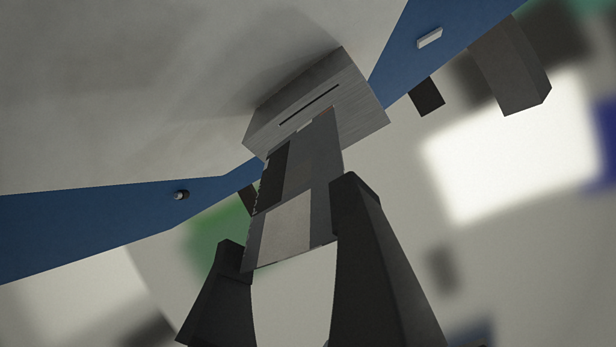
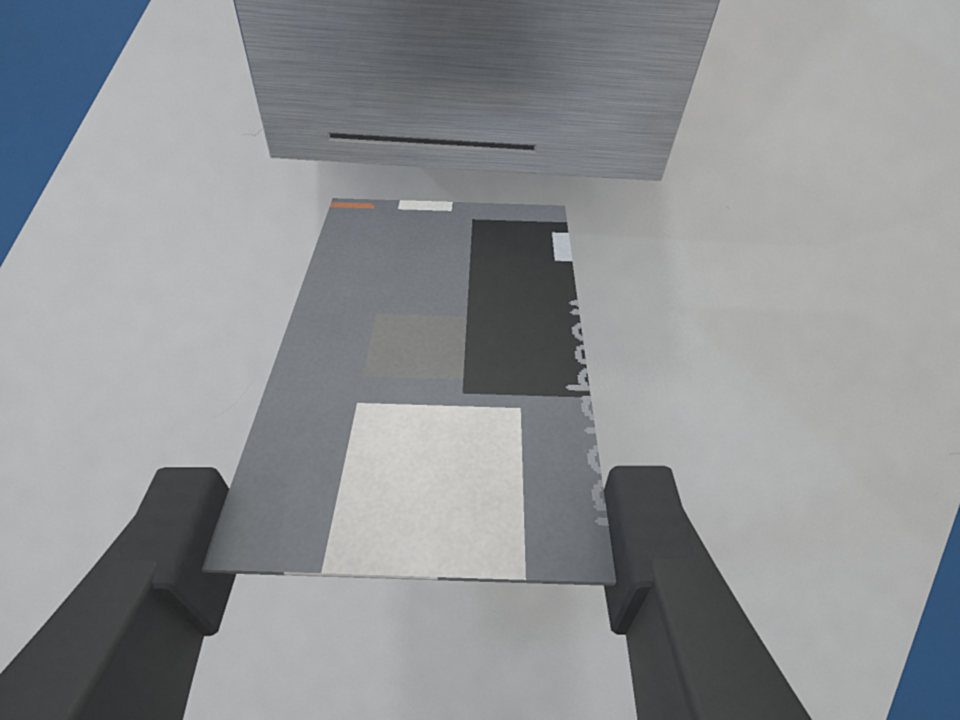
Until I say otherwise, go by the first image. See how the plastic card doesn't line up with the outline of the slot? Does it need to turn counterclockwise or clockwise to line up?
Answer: clockwise
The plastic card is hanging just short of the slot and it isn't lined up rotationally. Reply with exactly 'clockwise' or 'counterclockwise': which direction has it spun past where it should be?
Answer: counterclockwise
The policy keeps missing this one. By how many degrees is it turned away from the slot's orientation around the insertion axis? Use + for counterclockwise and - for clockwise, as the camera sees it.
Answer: 2.0°
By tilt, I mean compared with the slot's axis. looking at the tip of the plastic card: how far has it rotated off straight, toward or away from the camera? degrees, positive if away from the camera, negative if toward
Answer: +2.0°
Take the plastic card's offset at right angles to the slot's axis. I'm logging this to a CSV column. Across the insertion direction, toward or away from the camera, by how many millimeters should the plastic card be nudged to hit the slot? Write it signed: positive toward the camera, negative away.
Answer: 3.0
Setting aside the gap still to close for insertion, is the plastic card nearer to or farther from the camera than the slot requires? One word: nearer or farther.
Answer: farther
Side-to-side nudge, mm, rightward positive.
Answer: 4.9 mm
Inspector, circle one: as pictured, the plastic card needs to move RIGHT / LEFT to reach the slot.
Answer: Right
